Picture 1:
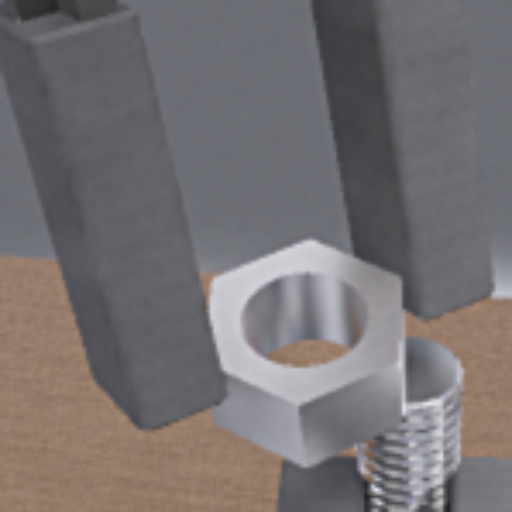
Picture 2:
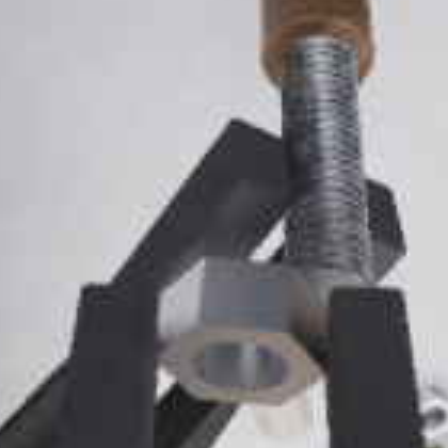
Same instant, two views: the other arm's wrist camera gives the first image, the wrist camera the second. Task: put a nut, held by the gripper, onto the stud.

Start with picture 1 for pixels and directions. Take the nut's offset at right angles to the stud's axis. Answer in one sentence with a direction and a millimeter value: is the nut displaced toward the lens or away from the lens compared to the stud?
It is displaced 3.8 mm toward the lens.
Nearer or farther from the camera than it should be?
nearer
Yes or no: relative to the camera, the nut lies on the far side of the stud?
No
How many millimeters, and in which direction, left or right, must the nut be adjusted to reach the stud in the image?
10.3 mm, right
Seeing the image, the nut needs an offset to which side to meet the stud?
The right
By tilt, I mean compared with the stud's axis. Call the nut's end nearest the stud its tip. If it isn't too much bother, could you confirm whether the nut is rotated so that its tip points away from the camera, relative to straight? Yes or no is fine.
Yes
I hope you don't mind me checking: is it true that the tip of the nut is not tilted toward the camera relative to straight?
Yes
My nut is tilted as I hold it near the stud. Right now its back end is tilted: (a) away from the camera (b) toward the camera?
b
